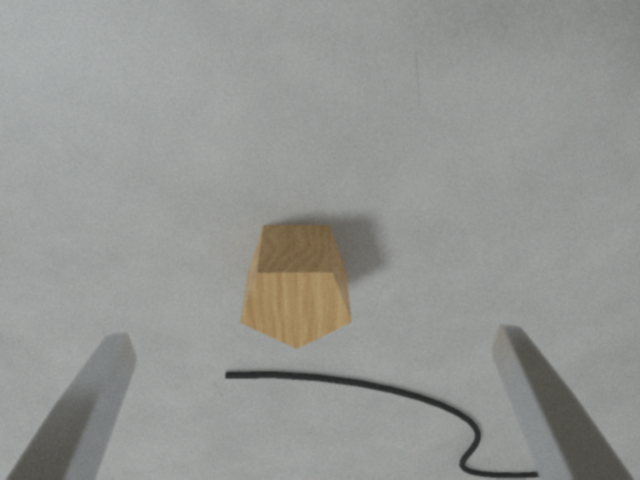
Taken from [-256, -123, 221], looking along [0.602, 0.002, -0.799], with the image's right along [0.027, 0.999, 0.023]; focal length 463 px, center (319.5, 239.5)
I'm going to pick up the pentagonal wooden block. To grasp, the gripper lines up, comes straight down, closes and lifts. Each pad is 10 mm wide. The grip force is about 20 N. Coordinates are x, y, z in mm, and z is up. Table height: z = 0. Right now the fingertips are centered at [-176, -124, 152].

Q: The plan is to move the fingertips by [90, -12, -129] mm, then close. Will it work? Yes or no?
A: Yes

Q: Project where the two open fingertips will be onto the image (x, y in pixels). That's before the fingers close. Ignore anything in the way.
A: [223, 271] and [367, 268]

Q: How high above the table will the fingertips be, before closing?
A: 23 mm

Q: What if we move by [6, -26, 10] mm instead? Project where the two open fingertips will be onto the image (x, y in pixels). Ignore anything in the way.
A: [3, 404] and [383, 395]

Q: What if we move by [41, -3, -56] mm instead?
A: [198, 300] and [415, 296]

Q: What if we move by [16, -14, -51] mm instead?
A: [148, 256] and [393, 251]

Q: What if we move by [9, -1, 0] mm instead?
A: [137, 372] and [483, 364]
